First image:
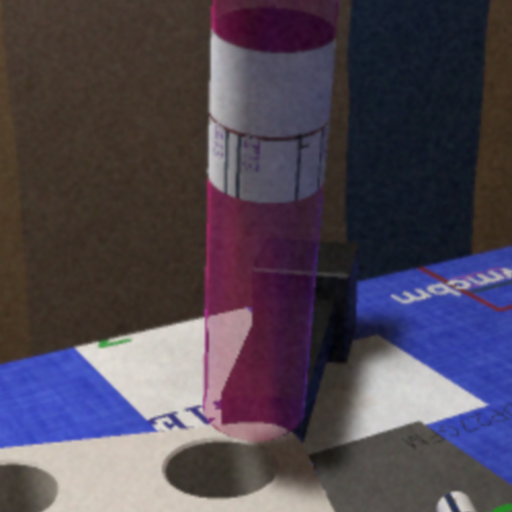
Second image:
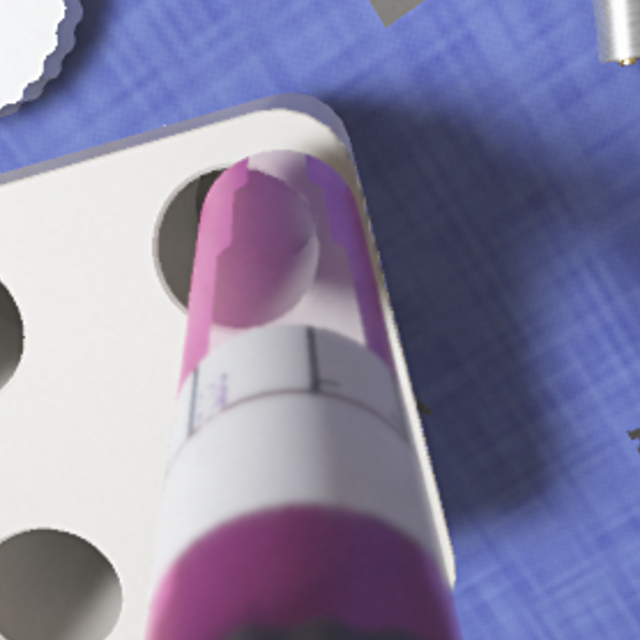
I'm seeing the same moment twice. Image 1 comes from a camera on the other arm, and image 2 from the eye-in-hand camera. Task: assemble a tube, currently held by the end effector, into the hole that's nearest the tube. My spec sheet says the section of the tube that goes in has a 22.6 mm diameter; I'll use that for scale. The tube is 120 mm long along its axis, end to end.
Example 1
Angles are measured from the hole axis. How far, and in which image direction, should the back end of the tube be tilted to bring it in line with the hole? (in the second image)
3.2° to the left

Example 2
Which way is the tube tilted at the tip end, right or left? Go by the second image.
Left

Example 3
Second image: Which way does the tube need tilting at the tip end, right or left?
Right

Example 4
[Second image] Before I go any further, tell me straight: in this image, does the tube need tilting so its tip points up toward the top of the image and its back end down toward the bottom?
No

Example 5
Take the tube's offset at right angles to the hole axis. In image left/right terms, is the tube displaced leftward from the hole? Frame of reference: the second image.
No

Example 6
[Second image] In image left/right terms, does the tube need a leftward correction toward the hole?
Yes

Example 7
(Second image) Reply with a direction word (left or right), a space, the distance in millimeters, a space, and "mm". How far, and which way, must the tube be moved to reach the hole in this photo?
left 7 mm

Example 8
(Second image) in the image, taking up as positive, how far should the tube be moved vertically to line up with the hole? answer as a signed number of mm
-5 mm

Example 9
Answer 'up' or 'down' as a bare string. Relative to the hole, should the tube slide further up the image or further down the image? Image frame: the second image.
down

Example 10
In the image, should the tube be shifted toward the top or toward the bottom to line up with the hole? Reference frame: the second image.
Toward the bottom
